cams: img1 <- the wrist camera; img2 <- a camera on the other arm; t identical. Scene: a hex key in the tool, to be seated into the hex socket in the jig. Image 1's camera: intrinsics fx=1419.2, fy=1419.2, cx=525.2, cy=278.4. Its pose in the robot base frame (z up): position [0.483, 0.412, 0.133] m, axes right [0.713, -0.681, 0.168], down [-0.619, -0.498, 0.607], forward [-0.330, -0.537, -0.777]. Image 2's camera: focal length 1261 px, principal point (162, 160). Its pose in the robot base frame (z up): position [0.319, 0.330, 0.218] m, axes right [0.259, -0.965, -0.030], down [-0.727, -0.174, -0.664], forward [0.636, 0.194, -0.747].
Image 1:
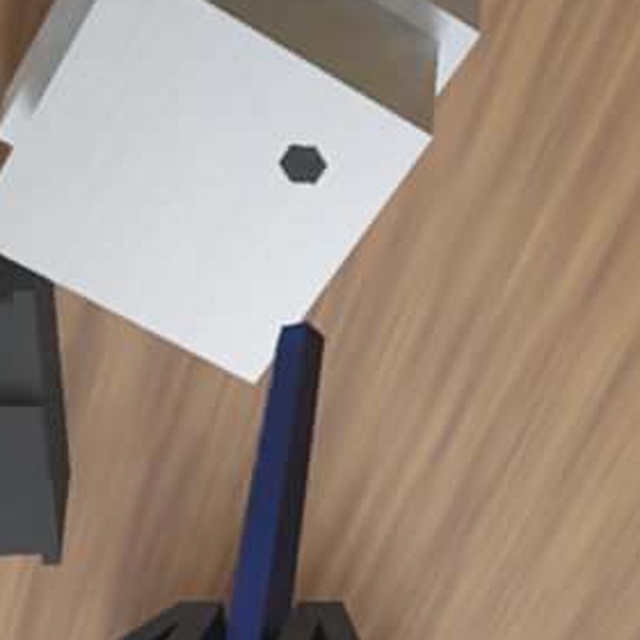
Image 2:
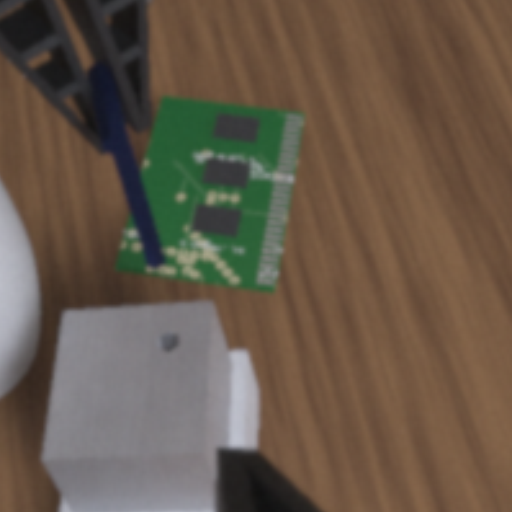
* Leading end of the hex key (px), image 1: (300, 340)
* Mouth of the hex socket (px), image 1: (303, 164)
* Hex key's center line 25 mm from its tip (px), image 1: (262, 586)
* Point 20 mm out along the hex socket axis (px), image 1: (270, 294)
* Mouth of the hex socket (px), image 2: (168, 341)
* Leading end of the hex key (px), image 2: (156, 261)
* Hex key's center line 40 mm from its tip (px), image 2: (99, 77)
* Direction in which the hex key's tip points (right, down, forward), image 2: [0.20, 0.70, 0.69]
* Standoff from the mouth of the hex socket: 23.0 mm
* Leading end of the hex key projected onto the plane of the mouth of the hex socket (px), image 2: (185, 341)
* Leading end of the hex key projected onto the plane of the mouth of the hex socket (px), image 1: (332, 184)
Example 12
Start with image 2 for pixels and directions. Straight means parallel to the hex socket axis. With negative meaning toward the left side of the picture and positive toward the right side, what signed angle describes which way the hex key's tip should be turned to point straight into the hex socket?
+2°
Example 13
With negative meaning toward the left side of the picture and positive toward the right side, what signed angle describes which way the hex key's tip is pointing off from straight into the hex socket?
-2°
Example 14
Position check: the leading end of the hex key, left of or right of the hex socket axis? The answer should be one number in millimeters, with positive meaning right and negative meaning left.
2.7
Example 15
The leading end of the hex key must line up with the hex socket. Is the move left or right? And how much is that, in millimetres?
Left, 2.7 mm
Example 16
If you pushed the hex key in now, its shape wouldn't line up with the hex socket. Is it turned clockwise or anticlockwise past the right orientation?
It's turned anticlockwise past it.
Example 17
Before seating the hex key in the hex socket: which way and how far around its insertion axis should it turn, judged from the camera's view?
clockwise 15°
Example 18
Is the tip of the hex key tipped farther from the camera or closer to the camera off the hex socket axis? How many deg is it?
Closer, 2°
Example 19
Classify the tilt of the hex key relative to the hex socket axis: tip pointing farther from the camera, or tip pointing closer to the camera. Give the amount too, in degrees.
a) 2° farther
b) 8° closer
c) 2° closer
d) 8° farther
c
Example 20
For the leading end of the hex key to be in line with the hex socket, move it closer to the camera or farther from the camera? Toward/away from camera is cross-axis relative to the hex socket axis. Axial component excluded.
Farther
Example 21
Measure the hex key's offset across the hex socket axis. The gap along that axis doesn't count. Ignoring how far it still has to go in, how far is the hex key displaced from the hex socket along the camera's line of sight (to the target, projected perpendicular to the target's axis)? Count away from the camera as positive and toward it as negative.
-1.2 mm
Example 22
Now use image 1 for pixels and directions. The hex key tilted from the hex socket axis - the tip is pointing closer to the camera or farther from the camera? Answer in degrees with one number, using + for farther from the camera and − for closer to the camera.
2
